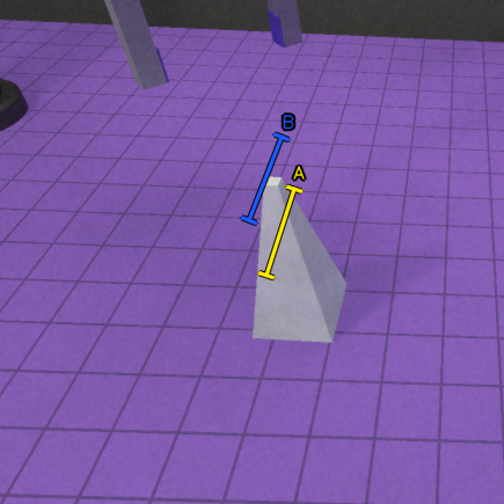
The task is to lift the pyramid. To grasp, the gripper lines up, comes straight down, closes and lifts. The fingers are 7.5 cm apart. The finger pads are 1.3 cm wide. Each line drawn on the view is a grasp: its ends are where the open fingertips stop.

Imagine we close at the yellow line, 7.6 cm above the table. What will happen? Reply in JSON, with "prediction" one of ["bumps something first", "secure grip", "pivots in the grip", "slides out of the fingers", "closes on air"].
{"prediction": "secure grip"}
